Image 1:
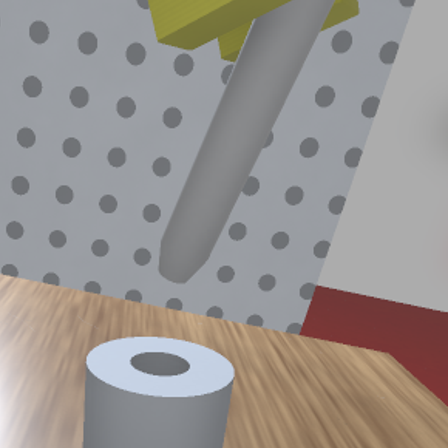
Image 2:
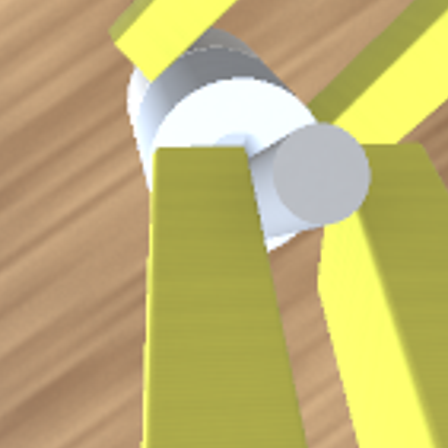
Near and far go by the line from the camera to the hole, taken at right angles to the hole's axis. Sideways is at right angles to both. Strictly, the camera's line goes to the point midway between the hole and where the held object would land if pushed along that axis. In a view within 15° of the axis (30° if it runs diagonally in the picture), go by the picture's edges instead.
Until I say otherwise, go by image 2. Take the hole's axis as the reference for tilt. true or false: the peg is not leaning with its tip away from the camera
false

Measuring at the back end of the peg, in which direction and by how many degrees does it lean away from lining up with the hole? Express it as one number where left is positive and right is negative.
-10.7°

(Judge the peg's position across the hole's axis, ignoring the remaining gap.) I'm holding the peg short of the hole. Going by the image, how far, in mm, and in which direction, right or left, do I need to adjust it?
4.0 mm, right

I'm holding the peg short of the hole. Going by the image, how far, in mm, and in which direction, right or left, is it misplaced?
4.0 mm, left
